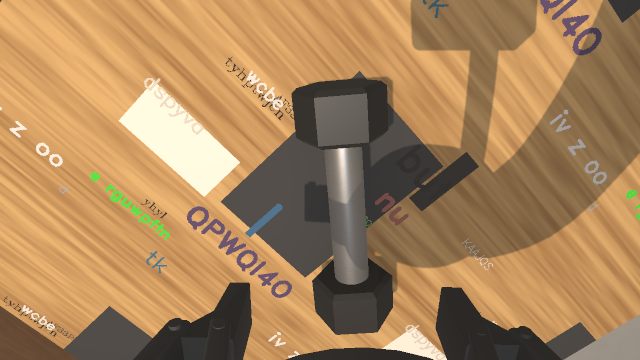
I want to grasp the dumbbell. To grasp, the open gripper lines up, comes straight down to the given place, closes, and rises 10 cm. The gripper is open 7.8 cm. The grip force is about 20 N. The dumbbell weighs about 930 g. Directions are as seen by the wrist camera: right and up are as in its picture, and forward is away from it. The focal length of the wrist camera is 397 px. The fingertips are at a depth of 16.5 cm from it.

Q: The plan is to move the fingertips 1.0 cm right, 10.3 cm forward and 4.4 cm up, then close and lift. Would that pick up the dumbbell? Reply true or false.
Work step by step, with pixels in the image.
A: Open fingertips: [292, 191] and [407, 193]
Their height above the table: 1.8 cm
Way in: clear.
The fingers overlap it by 1.9 cm from their tips.
Width at the pads: 2.5 cm
Once gripped, the pads press on it about 5° from head-on.
Weight: about 930 g
Center of mass: [347, 211], 1.0 cm horizontally from the middle of where it's gripped
The pads can hold that.
Answer: true

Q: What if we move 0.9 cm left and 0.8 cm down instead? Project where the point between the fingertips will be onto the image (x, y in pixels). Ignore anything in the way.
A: [322, 326]

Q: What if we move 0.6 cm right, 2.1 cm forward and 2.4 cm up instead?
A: [355, 241]

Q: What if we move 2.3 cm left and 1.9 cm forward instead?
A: [293, 294]

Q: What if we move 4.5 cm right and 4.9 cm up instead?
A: [451, 187]

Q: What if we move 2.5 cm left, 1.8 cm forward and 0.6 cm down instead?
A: [287, 307]

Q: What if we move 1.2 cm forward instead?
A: [342, 297]

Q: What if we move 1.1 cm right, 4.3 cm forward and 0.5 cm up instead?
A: [359, 270]

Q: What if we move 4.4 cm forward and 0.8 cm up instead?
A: [339, 264]
